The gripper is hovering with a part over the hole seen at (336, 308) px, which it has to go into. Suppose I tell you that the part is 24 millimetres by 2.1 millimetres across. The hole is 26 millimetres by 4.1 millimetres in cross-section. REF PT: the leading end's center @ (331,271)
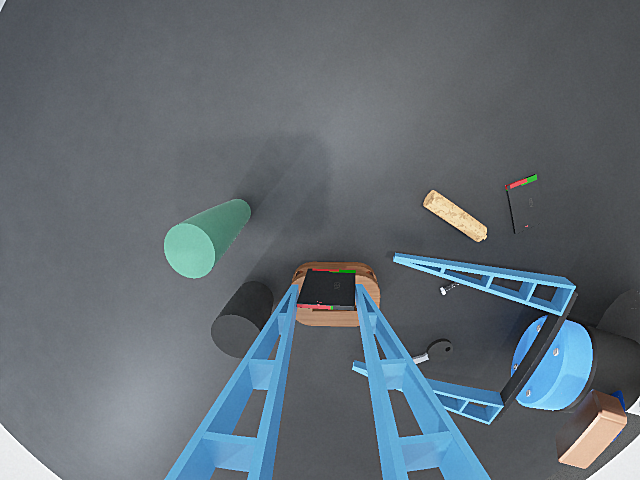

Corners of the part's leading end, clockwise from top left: (308,268), (355,270), (355,273), (308,271)
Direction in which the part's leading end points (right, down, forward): [0.12, -0.37, 0.92]
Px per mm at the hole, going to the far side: 1.5
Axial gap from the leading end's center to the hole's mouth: 0.46 cm
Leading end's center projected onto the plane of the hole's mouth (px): (331,267)
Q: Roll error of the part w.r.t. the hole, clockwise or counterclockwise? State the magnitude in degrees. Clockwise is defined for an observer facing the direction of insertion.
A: 0°
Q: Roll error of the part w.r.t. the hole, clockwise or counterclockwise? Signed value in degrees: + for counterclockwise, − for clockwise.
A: 0
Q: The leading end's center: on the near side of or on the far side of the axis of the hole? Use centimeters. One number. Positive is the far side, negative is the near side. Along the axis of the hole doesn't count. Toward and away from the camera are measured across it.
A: -2.47
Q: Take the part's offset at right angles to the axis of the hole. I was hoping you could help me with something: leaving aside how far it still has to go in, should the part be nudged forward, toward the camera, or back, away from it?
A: back
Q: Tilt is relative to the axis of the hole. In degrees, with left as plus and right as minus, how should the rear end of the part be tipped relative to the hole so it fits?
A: -4°
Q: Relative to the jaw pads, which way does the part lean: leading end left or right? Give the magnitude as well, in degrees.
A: 6° right
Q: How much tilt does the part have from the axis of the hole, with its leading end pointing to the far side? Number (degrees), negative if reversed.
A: -4
